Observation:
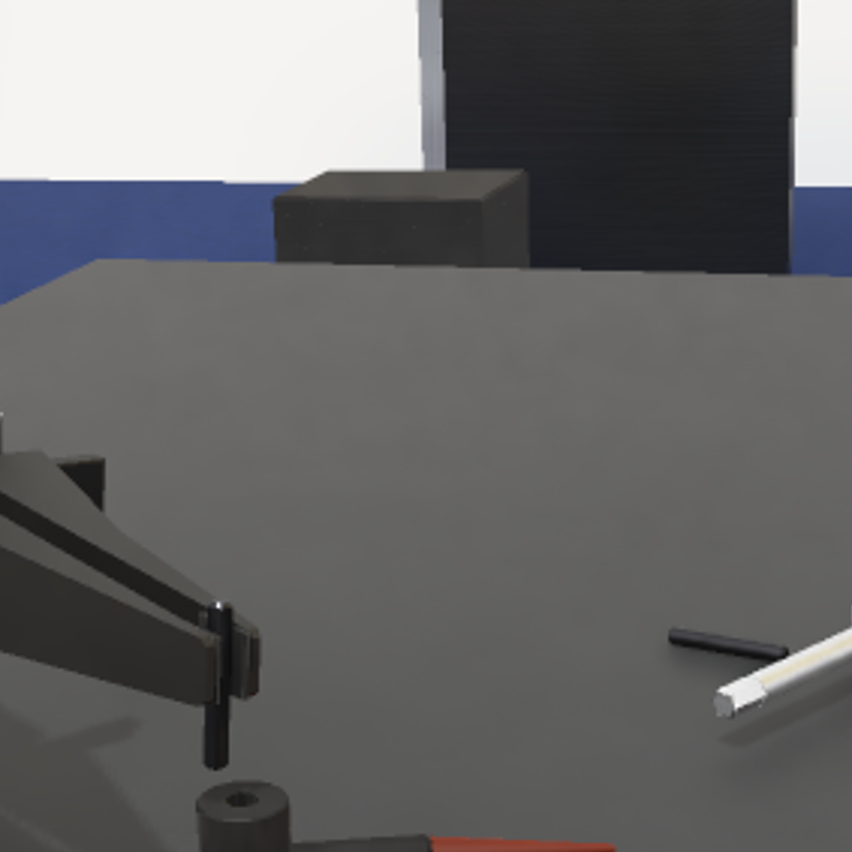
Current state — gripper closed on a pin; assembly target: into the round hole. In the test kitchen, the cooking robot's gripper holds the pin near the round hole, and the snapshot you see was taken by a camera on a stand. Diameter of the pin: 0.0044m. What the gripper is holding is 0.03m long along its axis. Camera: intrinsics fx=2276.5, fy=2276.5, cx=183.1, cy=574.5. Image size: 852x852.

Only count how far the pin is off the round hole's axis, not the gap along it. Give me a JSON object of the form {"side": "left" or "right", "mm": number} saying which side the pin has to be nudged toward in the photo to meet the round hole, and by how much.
{"side": "right", "mm": 4}
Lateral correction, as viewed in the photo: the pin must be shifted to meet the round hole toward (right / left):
Right
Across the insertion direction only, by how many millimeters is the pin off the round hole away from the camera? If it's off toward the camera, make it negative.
+2 mm
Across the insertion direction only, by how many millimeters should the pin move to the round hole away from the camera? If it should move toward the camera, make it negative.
-2 mm
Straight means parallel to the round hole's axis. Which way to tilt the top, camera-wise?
Toward the camera.
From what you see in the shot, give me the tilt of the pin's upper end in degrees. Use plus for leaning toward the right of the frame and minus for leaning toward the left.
5°
